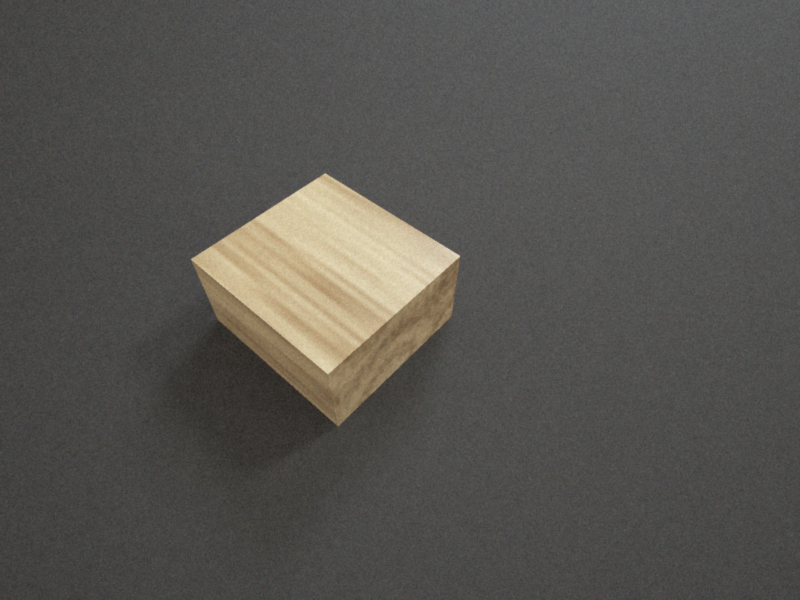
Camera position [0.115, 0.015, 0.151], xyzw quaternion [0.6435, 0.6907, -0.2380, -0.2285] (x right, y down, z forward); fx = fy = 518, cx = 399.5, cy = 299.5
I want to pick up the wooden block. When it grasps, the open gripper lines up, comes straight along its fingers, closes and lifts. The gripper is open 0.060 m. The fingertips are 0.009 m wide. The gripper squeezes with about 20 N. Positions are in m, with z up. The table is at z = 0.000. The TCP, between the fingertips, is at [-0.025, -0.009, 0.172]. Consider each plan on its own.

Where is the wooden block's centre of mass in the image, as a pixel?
[331, 290]

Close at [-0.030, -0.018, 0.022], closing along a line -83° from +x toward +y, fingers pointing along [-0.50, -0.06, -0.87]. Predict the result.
It slips out as the fingers close.

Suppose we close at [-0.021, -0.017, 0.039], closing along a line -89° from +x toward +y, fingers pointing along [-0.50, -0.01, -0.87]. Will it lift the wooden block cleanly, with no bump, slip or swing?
No.
